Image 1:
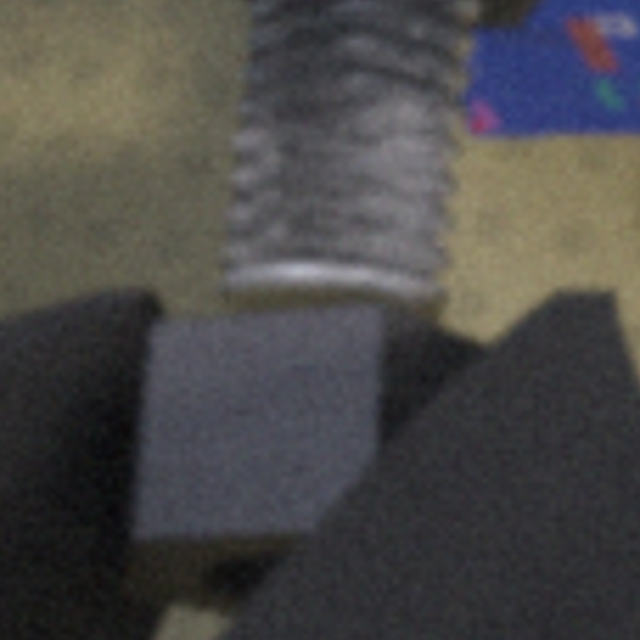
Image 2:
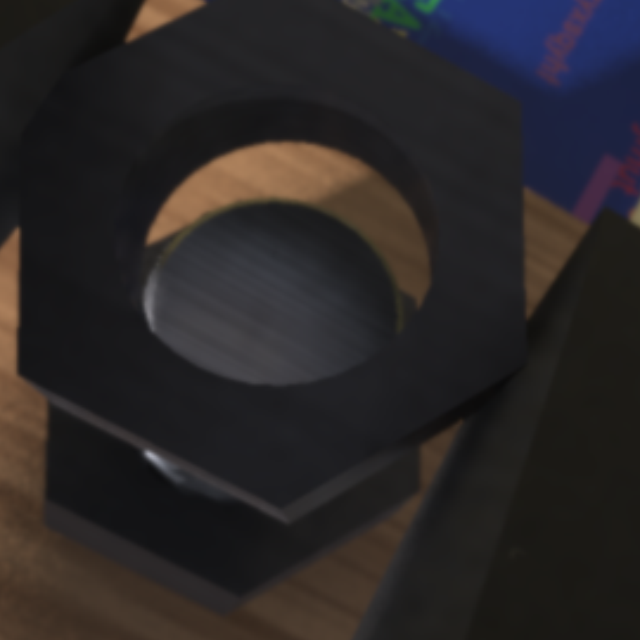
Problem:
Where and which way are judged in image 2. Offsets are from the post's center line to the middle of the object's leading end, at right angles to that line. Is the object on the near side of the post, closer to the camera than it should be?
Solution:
No
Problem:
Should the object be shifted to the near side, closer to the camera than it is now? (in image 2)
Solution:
Yes
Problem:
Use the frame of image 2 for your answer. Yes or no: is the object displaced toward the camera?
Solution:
No
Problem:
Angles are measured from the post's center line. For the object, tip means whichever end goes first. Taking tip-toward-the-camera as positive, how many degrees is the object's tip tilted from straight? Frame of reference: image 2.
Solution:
-8 degrees
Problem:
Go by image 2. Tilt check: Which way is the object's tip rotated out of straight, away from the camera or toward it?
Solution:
The tip is rotated 8° away from the camera.
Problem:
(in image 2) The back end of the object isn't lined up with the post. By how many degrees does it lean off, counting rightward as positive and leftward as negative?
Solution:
-6°
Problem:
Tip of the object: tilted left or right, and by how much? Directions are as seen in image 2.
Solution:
Right by 6°
